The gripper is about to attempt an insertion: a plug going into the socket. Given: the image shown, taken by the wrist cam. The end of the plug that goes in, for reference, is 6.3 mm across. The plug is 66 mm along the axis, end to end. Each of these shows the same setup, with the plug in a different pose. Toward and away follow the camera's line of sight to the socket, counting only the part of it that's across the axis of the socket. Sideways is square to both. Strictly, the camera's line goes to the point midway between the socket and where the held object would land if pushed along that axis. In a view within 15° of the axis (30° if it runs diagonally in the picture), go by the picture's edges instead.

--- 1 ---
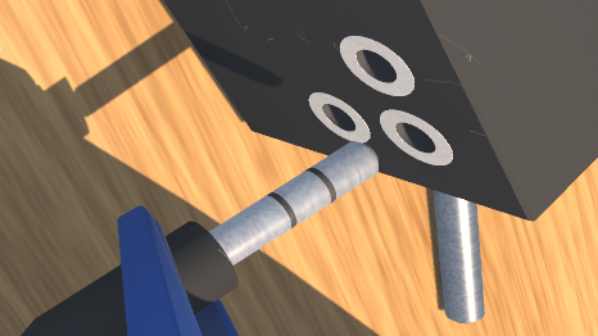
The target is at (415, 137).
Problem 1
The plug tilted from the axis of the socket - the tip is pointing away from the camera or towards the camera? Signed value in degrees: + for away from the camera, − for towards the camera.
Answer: 7

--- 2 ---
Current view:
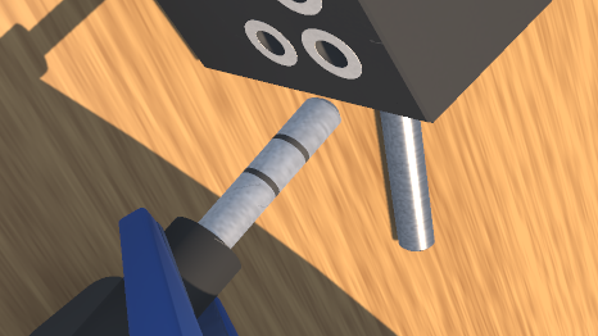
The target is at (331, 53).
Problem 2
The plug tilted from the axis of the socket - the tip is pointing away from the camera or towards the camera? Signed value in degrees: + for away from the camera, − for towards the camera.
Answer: 6

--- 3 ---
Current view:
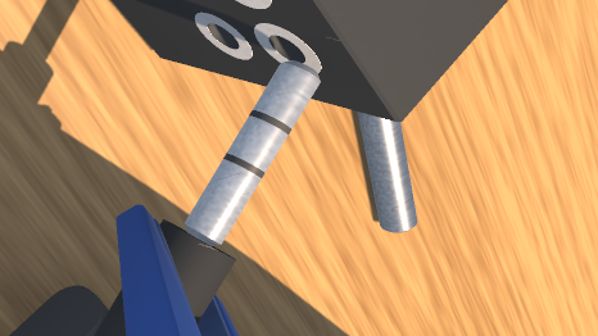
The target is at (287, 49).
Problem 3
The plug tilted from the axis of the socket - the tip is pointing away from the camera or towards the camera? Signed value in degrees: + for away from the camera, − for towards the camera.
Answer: -9

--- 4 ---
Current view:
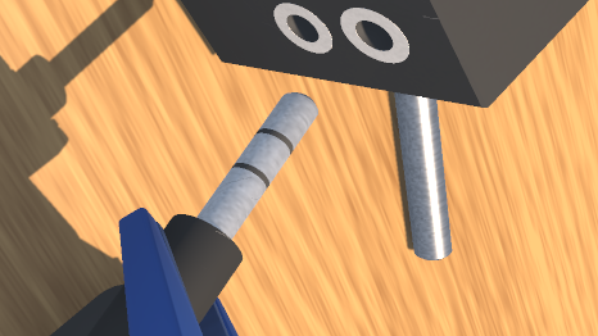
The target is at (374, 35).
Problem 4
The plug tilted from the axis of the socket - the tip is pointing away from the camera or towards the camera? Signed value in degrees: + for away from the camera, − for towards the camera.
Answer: 9

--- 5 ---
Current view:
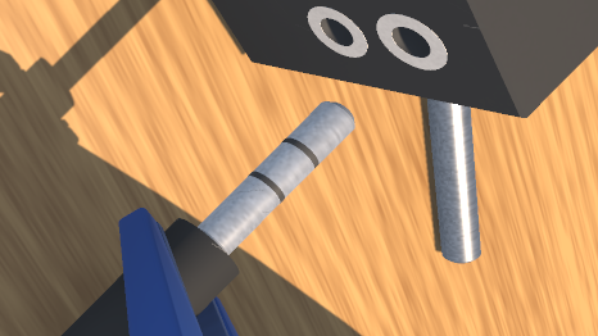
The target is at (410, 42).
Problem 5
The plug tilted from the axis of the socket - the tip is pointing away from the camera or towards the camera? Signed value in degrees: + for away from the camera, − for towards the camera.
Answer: 0

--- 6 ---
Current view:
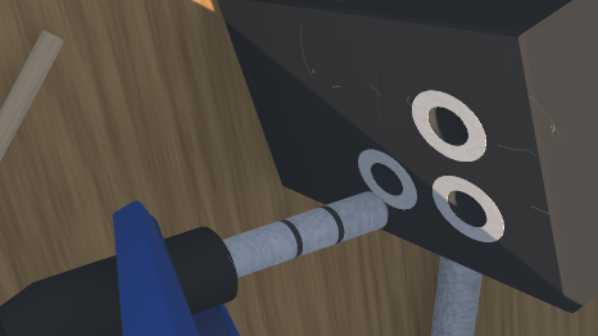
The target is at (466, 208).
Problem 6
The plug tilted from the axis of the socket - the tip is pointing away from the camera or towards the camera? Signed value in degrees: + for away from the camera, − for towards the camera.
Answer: 9
